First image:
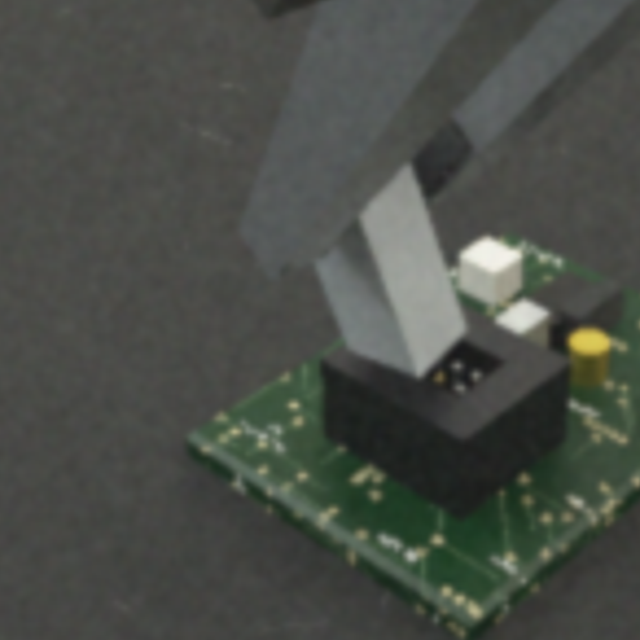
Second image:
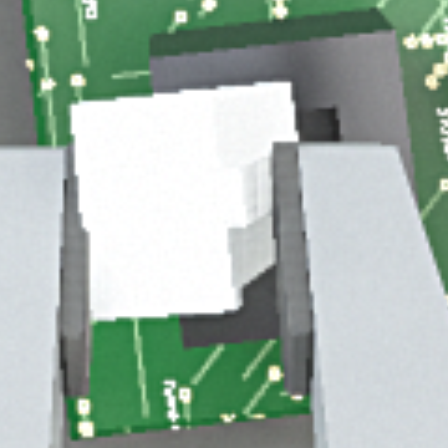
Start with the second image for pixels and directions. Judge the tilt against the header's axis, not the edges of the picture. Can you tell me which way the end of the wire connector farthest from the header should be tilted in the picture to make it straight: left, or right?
Right
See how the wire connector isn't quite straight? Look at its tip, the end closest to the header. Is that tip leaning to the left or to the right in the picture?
Right
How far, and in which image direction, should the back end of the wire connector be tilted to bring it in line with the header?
14° to the right
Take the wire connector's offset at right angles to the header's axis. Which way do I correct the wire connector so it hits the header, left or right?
right
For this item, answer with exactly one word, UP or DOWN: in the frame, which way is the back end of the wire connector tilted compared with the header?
UP
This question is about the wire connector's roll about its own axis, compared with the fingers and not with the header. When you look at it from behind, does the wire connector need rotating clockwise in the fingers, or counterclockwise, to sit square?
clockwise
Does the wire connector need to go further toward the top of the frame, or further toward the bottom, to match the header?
Further toward the bottom
